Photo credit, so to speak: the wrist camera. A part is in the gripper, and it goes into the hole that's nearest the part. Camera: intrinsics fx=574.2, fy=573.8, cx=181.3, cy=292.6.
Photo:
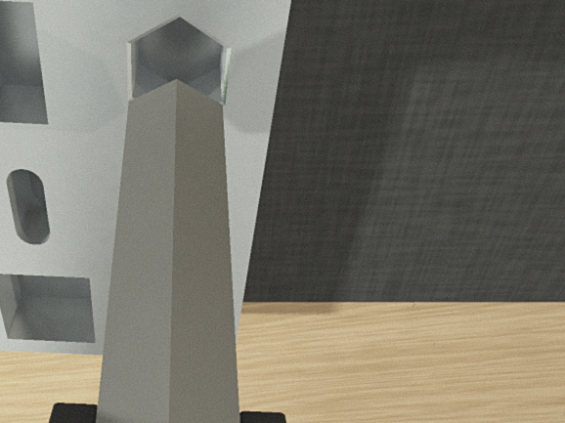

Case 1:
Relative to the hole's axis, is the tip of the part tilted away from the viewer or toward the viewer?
Toward
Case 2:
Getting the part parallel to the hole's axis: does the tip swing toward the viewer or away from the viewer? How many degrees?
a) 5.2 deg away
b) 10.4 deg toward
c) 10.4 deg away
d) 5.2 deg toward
c
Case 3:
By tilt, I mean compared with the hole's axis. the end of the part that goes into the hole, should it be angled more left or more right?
right
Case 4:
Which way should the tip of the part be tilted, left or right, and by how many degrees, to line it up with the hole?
Right, 1.6 degrees
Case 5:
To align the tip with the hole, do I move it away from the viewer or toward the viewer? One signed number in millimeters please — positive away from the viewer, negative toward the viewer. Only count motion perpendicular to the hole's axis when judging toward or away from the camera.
-7.5
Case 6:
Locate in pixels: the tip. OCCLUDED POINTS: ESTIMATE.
(175, 125)
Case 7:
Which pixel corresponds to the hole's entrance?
(177, 74)
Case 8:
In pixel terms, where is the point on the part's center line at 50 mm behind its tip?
(171, 275)
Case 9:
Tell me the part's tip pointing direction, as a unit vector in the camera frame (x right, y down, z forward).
[0.01, -0.81, 0.59]
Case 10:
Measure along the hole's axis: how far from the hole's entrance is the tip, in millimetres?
14.3 mm
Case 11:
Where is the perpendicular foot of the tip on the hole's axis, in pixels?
(176, 98)
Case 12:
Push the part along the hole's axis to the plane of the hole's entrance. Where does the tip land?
(176, 101)
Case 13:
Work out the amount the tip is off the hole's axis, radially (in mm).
7.5 mm
